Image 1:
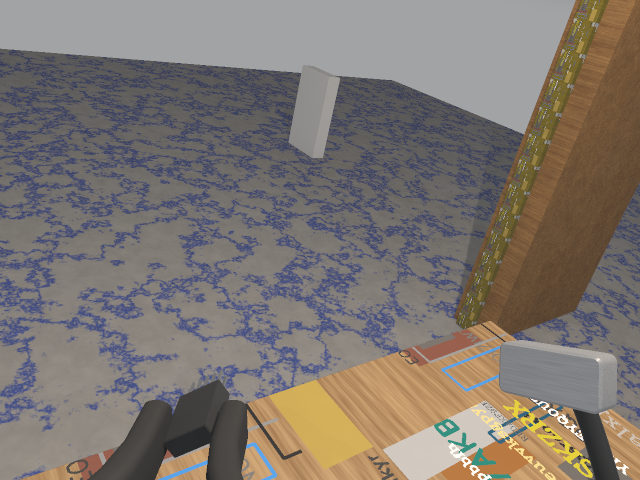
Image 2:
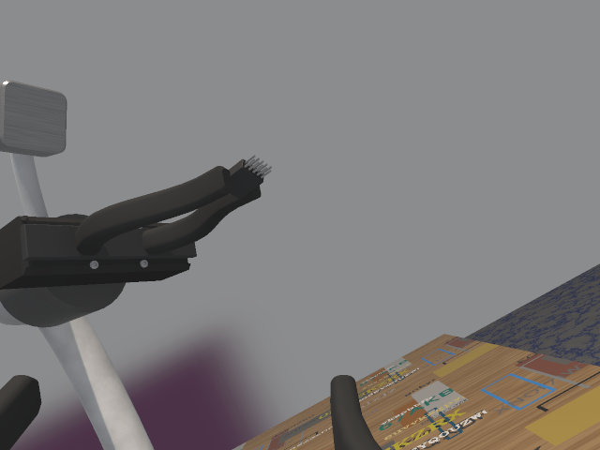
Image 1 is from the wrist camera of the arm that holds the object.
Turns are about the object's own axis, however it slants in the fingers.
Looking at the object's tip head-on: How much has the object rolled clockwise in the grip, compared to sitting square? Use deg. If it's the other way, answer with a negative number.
29
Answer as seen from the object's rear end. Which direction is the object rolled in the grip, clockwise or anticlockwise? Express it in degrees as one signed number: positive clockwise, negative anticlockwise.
-29
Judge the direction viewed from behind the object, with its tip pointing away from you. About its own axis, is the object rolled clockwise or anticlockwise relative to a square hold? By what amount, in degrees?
29° anticlockwise
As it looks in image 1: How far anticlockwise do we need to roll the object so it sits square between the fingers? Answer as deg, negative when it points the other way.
-29
